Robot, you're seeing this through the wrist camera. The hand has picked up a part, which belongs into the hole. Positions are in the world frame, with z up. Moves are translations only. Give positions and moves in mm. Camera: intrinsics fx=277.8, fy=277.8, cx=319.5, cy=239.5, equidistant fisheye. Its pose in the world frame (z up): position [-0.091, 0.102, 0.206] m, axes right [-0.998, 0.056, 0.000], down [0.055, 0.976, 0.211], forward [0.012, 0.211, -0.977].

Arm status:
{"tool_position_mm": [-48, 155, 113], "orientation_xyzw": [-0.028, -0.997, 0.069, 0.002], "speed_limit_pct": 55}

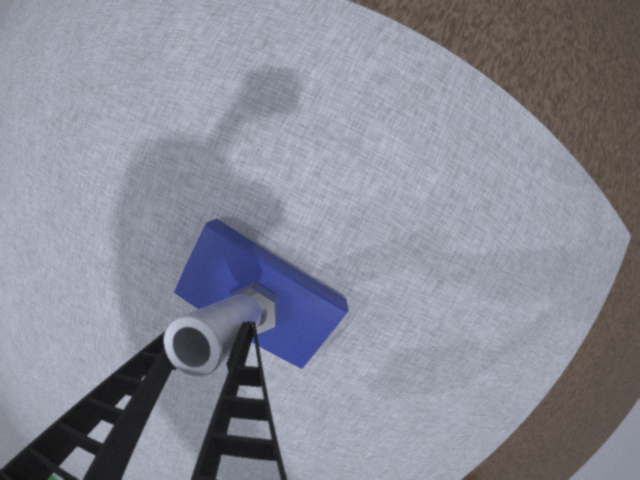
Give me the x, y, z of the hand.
[-48, 155, 113]
